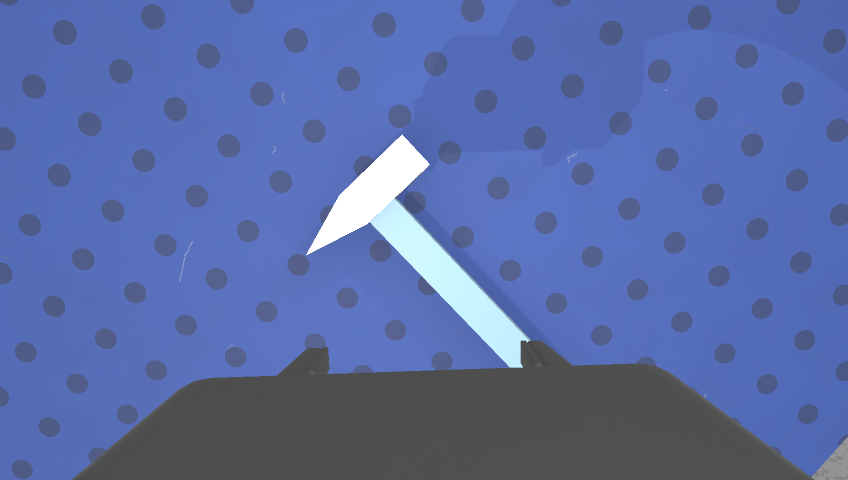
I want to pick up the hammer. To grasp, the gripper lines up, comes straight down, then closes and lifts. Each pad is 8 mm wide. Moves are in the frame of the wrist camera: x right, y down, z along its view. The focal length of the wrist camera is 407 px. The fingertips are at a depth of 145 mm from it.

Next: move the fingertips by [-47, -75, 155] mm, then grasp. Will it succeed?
No

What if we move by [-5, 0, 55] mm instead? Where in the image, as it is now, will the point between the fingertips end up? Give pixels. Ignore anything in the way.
[415, 322]

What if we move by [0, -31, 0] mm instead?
[424, 266]

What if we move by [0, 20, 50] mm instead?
[424, 367]

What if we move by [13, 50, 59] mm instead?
[449, 420]
